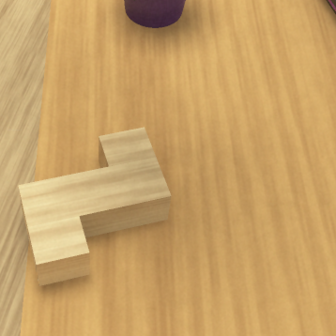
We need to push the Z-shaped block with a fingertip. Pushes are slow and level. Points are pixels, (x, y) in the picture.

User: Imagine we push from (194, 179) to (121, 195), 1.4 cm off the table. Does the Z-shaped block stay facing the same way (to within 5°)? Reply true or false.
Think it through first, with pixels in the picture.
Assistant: In the picture, it goes mostly left.
The center of mass is at (94, 202).
The push's line passes through the center of mass.
Pushing left, through the center of mass, slides it with almost no turn.
Answer: true
